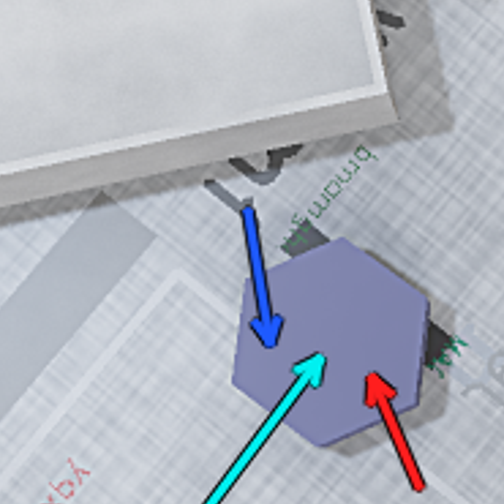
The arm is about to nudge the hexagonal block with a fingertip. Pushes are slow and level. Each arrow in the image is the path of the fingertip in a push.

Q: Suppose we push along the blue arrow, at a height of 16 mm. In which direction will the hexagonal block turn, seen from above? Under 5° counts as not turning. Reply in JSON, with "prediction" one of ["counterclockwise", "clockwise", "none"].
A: {"prediction": "counterclockwise"}

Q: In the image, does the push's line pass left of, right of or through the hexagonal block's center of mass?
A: Left of it

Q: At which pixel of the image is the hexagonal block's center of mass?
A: (333, 343)

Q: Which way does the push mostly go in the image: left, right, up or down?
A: down
